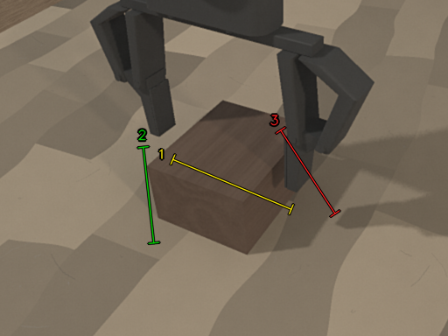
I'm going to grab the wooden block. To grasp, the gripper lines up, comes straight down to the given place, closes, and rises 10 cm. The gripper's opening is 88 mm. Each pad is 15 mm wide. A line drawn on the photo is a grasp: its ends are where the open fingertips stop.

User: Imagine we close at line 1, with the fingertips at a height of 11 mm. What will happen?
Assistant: It's held firmly, and lifts cleanly.
